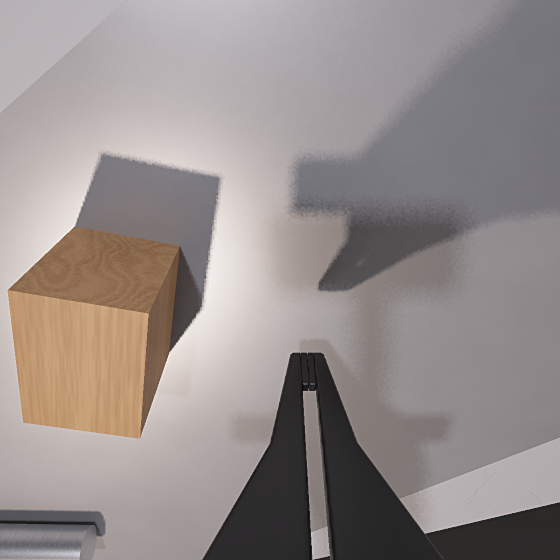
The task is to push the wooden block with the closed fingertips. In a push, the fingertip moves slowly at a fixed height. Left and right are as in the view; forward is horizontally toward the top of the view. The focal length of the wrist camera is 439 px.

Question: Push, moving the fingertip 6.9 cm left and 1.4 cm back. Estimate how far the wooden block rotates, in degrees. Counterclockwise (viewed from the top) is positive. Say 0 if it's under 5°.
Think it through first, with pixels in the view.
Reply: The push goes from [306, 355] to [133, 382].
In the view, it goes mostly left.
The center of mass is at [106, 329]. Projected to the push's height, it's at [103, 333].
The push's line passes below the center of mass.
Pushing left, below the center of mass, turns it clockwise.
Answer: -28

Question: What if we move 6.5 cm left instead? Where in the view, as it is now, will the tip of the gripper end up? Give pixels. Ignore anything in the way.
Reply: [137, 355]

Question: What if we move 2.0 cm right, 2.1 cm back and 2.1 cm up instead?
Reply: [363, 437]
